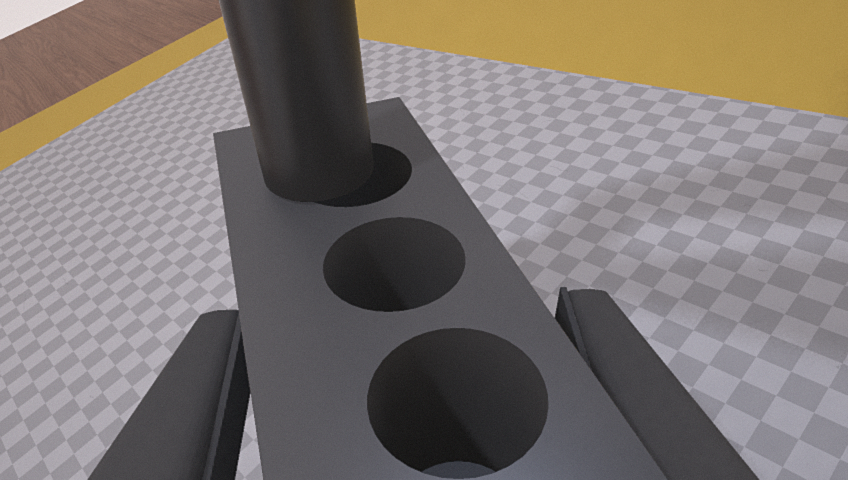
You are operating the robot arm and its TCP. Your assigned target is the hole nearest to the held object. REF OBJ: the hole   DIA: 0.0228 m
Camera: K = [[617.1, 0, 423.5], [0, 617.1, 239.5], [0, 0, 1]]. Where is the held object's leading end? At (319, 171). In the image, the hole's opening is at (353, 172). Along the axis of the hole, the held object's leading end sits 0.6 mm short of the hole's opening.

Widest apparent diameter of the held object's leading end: 110 px
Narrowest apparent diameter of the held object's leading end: 58 px
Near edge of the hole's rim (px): (359, 205)
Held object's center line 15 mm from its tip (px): (306, 100)
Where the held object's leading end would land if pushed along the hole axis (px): (319, 174)
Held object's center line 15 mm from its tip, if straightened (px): (306, 100)

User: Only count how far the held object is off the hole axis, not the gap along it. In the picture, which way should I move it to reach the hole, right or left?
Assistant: right

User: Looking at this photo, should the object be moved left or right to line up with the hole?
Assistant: It should be moved right.
